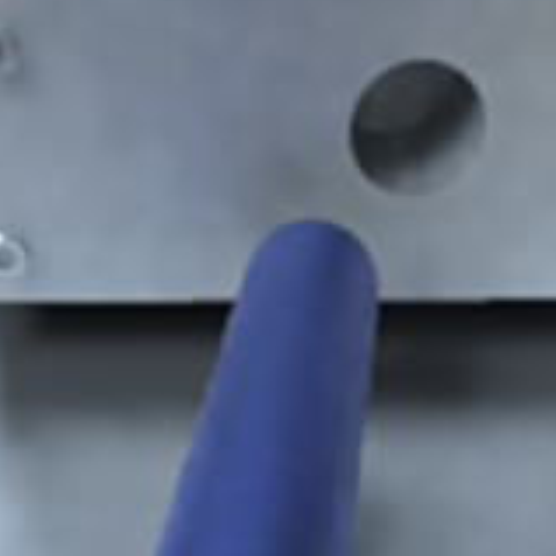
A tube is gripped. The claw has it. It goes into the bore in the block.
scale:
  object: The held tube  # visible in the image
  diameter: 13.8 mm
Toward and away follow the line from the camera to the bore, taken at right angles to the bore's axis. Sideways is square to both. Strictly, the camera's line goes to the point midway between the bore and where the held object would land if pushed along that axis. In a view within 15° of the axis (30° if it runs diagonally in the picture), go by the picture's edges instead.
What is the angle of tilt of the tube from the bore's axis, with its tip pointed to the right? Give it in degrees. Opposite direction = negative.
7.0
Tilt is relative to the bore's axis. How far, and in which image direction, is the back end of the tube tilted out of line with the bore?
7.0° to the left
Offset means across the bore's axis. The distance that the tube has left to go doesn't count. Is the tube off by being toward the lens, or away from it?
Away from the lens, 6.9 mm.
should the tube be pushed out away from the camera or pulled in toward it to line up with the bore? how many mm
pulled in toward the camera, 6.9 mm
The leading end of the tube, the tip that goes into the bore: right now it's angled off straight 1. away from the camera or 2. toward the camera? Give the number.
1
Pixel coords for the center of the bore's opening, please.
(417, 129)
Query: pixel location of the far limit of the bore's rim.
(436, 191)
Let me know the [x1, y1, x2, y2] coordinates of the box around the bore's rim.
[349, 59, 485, 196]
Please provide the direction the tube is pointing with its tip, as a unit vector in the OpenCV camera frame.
[0.10, -0.53, 0.84]
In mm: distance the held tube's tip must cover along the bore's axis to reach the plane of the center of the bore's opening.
11.2 mm
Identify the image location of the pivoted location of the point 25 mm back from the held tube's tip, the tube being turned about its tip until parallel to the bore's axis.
(340, 402)
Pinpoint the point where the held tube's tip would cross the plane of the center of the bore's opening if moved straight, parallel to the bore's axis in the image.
(300, 242)
